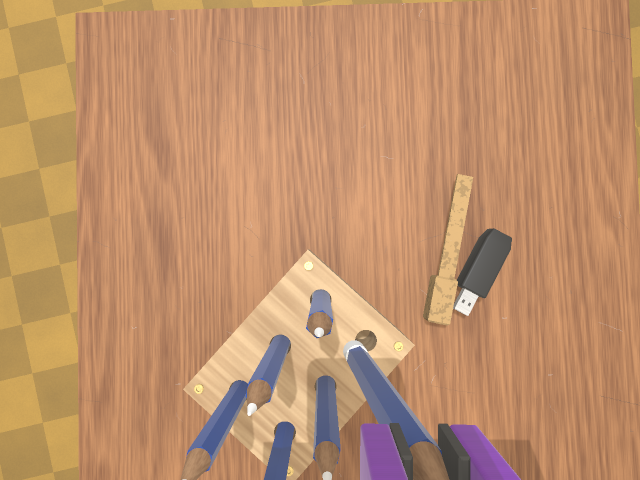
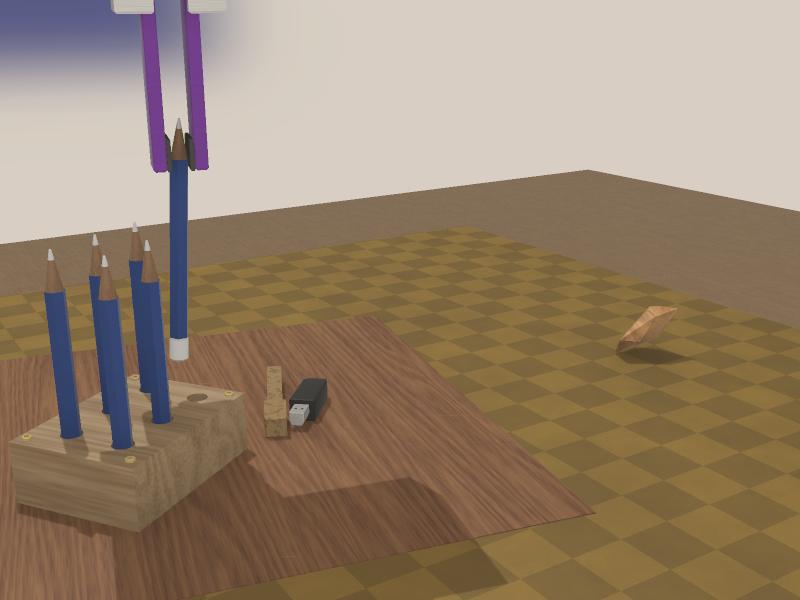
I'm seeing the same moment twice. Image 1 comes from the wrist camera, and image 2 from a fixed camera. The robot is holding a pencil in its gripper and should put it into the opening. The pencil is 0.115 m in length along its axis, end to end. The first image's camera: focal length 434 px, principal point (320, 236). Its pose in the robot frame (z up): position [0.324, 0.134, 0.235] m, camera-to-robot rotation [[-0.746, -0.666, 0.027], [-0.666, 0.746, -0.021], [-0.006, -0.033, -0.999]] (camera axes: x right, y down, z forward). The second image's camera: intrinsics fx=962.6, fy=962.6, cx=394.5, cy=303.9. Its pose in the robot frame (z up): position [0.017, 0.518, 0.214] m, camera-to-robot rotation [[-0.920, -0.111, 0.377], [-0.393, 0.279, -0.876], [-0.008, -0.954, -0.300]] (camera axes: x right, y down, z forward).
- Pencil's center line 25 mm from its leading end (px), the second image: (179, 309)
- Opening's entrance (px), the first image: (365, 340)
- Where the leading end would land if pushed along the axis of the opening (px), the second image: (182, 399)
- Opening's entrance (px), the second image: (197, 397)
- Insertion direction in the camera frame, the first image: [0.01, 0.03, 1.00]

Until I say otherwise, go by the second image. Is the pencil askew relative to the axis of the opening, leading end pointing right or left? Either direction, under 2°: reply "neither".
Left

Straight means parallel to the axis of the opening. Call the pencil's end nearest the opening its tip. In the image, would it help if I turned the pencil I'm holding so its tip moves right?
Yes
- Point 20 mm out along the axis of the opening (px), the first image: (370, 350)

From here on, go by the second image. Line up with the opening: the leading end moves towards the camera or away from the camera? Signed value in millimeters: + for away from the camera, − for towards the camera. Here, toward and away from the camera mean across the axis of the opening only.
1

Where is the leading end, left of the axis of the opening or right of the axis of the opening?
Left
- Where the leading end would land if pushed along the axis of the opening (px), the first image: (350, 340)

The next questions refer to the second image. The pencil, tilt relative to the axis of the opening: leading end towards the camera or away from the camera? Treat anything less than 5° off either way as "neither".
neither

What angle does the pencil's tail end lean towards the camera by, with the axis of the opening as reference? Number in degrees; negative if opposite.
0
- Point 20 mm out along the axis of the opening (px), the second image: (194, 359)
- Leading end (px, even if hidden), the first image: (353, 350)
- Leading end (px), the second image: (179, 358)
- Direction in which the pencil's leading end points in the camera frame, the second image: [-0.06, 0.96, 0.28]
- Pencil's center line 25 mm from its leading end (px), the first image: (363, 366)

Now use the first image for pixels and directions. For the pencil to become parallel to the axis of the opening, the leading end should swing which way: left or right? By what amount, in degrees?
4° right
